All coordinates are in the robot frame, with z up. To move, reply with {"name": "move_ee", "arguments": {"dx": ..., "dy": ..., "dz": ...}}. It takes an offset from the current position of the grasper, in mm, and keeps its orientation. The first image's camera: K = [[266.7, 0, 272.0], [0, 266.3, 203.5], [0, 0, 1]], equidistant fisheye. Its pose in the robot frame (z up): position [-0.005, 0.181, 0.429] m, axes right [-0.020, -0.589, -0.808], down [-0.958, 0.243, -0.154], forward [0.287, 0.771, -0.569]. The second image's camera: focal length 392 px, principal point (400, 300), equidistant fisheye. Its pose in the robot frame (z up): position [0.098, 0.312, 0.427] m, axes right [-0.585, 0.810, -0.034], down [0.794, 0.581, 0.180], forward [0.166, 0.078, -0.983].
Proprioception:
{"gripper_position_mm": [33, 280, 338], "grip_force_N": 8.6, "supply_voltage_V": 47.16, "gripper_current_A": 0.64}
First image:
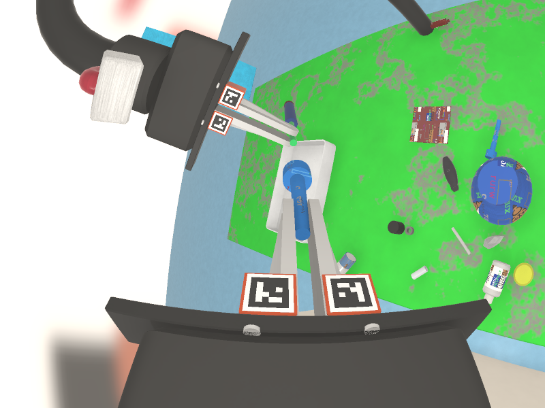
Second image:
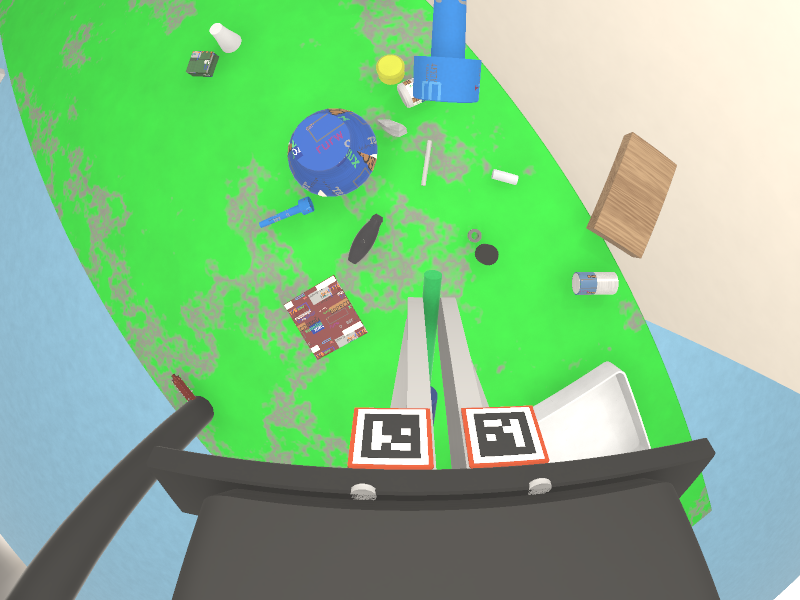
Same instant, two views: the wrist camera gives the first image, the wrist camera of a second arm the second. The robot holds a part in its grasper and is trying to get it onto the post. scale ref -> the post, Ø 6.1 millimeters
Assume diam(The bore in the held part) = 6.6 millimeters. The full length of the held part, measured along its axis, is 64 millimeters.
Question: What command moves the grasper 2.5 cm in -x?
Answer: {"name": "move_ee", "arguments": {"dx": -25, "dy": 0, "dz": 0}}
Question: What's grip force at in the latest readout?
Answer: 8.6 N
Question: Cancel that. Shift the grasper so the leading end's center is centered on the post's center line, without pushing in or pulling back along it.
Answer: {"name": "move_ee", "arguments": {"dx": 0, "dy": 0, "dz": 0}}
